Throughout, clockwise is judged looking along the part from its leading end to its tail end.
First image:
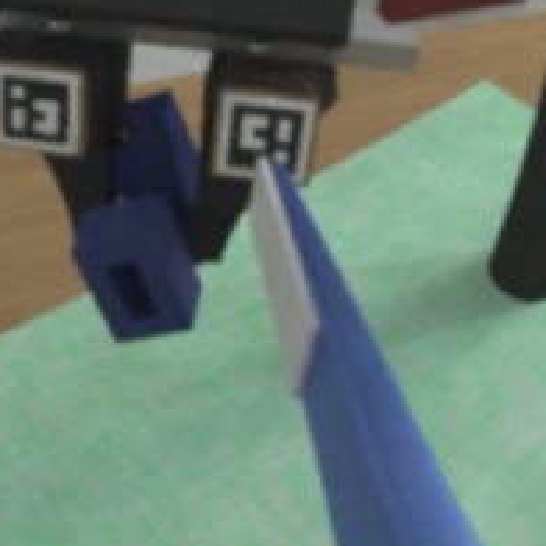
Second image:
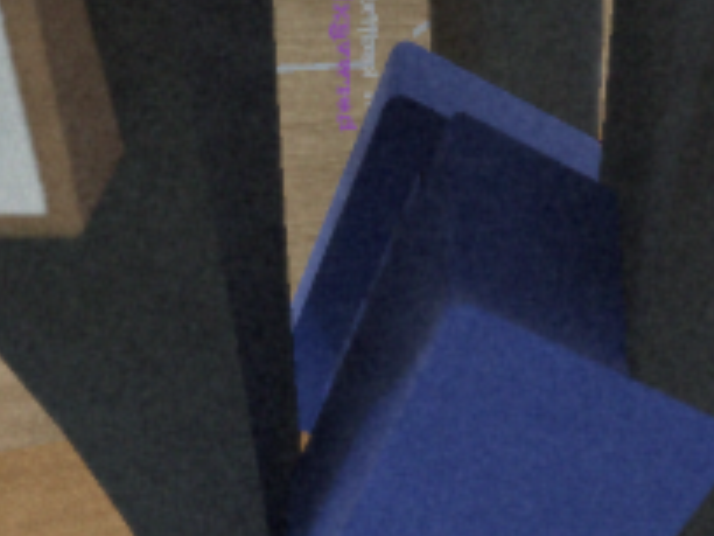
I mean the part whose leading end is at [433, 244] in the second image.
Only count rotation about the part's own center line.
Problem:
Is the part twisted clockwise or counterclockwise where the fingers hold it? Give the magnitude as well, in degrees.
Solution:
Counterclockwise, 25°

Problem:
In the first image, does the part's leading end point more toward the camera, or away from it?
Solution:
Toward
